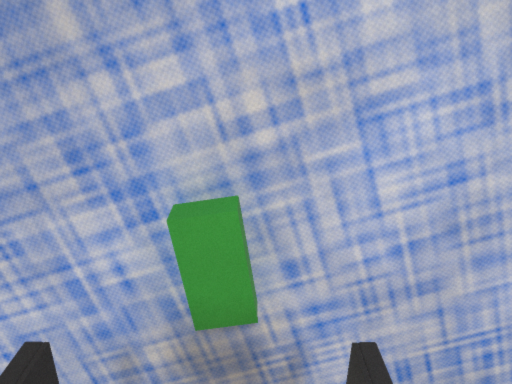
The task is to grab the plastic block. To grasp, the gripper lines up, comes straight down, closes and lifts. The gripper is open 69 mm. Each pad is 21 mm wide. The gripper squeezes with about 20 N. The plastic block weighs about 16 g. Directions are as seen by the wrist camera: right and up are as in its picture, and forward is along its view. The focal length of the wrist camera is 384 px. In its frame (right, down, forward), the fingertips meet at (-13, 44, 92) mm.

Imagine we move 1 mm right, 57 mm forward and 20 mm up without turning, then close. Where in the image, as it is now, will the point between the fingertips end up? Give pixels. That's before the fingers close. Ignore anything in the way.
(226, 252)

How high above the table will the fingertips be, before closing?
6 mm

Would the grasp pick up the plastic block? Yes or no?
Yes

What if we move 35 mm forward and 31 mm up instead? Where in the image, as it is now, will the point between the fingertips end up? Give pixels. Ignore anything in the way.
(218, 229)

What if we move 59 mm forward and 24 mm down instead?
(224, 364)

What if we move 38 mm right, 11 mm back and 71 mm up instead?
(378, 62)

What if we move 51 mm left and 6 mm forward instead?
(7, 362)
